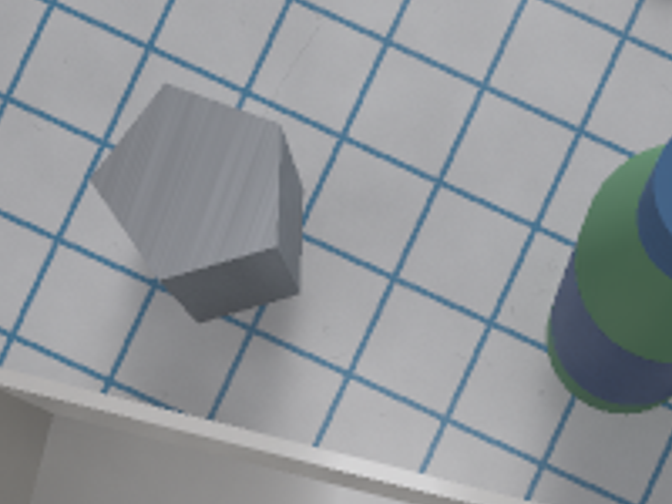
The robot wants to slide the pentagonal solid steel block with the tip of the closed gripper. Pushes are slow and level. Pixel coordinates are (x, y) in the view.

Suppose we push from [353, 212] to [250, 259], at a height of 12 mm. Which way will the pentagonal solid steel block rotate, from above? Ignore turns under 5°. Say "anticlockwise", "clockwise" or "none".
clockwise
